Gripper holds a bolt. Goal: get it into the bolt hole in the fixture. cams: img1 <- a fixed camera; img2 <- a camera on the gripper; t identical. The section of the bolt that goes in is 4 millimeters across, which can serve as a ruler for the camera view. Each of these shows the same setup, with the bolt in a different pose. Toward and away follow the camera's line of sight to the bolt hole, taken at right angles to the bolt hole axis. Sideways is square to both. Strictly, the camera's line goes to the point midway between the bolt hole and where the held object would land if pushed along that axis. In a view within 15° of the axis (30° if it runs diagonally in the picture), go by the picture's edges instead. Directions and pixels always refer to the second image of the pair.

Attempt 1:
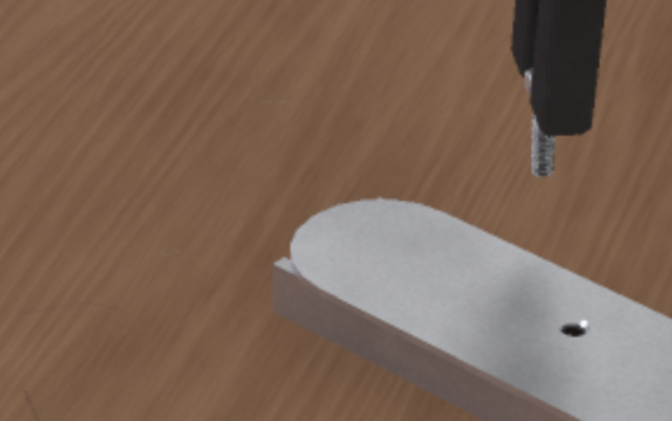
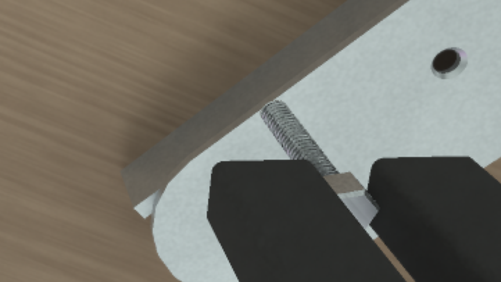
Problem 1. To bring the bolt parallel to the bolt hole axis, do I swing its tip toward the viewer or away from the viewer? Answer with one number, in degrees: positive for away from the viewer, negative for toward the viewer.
3
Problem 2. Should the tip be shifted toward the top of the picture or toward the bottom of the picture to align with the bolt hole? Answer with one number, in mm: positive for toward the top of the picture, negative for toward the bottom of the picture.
21.8

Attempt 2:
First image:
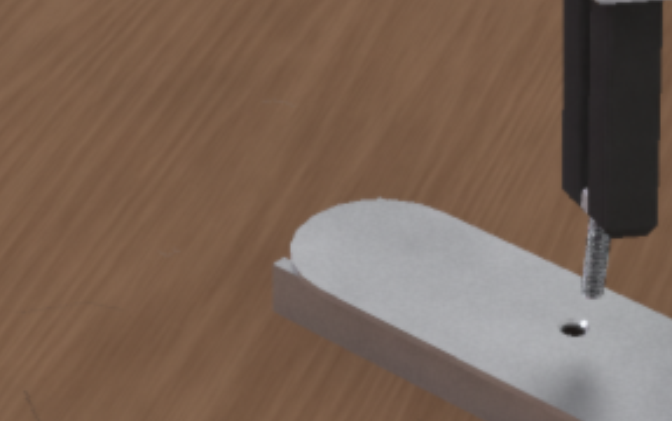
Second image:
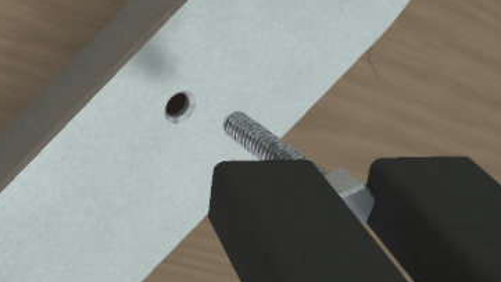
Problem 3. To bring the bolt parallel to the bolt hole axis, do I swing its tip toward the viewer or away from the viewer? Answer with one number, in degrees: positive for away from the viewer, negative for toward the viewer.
0
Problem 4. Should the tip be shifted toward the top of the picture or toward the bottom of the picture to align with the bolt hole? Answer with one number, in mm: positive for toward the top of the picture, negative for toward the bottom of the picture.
-2.9

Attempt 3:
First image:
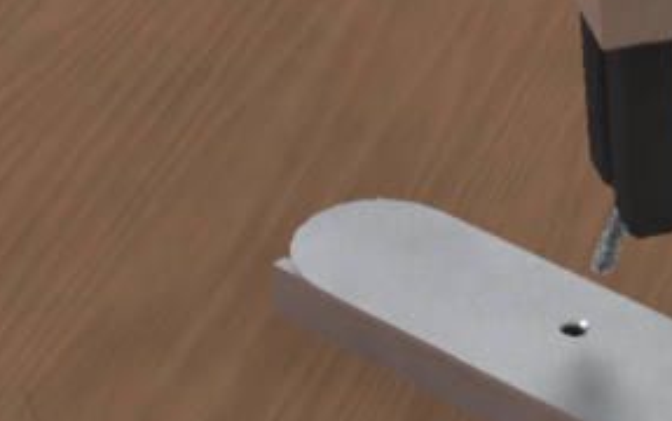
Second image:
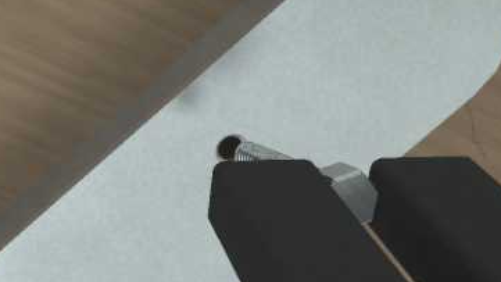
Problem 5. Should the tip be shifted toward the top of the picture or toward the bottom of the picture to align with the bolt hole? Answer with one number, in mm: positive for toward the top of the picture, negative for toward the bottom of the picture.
-1.0
